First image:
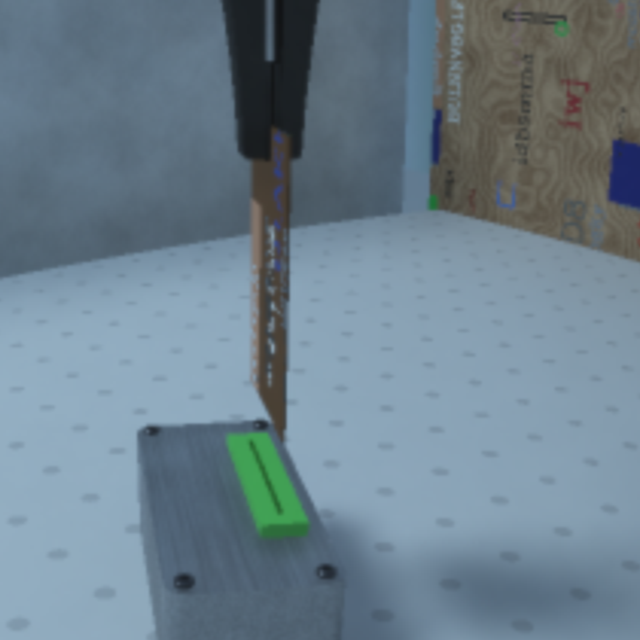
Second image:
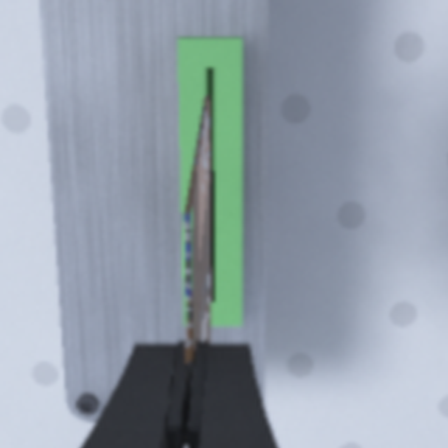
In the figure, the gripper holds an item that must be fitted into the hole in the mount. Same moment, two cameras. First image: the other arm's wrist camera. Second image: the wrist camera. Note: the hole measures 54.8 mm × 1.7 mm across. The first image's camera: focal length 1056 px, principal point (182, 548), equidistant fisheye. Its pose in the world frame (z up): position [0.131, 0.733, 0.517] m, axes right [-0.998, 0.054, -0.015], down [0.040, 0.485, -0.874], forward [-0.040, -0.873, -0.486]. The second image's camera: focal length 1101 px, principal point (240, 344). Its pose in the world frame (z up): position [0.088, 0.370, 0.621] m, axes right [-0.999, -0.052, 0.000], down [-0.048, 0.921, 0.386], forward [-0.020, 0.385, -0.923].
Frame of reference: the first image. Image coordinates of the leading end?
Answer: (266, 409)

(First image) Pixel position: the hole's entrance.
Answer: (264, 474)

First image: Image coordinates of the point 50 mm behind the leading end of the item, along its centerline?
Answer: (268, 248)

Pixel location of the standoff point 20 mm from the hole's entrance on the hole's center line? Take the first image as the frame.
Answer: (266, 415)

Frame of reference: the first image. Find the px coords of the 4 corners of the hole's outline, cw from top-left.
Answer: (248, 441), (253, 441), (283, 513), (277, 513)

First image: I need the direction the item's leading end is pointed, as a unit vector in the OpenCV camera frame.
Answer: [0.02, 0.87, 0.49]

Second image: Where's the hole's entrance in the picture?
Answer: (211, 190)

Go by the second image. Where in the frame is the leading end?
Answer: (208, 225)

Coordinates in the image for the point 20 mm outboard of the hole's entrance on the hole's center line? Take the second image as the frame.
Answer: (208, 214)

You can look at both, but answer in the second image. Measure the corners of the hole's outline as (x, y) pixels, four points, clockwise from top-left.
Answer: (206, 70), (213, 70), (216, 300), (208, 300)

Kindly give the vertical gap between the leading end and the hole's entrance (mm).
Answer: 22.7 mm

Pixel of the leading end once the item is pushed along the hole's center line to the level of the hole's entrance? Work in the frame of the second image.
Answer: (210, 196)

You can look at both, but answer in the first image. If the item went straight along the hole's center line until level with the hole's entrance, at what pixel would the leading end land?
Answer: (265, 476)

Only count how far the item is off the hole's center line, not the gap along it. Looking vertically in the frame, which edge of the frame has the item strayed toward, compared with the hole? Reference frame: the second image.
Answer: The bottom edge

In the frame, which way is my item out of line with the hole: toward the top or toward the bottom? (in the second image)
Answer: bottom
